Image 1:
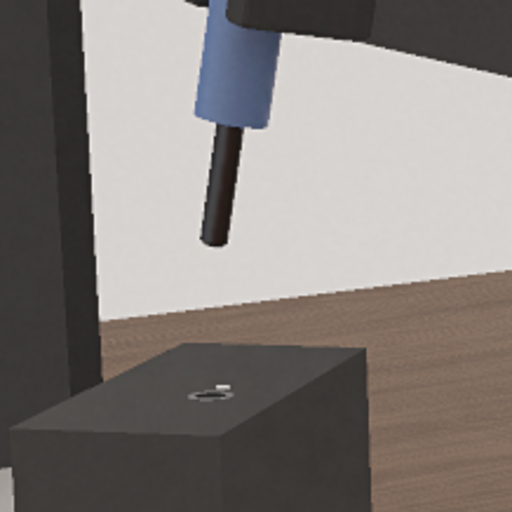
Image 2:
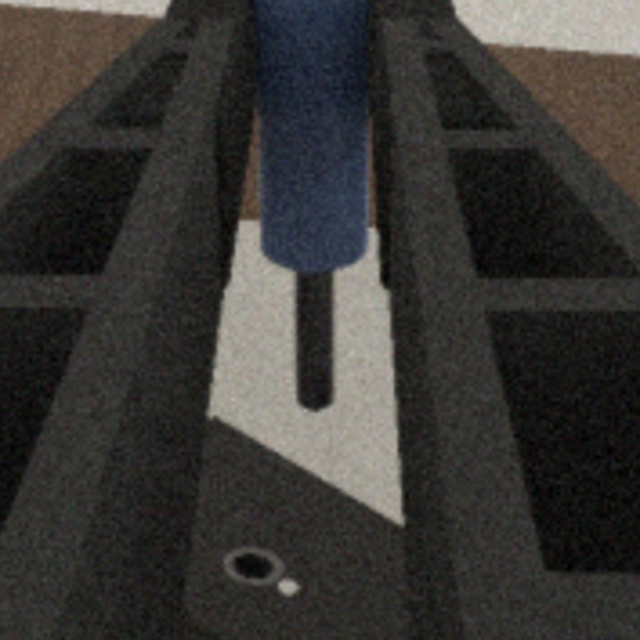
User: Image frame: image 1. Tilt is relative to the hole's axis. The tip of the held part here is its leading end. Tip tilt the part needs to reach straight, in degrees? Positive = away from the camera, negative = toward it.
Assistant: -3°
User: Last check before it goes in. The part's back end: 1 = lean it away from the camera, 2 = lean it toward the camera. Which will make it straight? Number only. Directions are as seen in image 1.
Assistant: 1
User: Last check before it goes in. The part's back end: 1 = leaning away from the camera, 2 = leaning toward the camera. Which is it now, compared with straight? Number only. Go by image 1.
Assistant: 2
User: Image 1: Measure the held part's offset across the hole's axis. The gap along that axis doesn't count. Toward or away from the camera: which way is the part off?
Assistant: Away from the camera
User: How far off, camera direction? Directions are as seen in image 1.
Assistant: 5.2 mm too far from the camera.
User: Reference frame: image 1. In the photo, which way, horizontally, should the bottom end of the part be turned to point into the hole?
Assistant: Right
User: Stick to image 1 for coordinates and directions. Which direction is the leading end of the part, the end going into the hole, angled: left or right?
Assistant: left
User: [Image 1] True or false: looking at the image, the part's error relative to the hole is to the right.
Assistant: True
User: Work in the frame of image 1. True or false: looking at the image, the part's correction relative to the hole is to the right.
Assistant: False
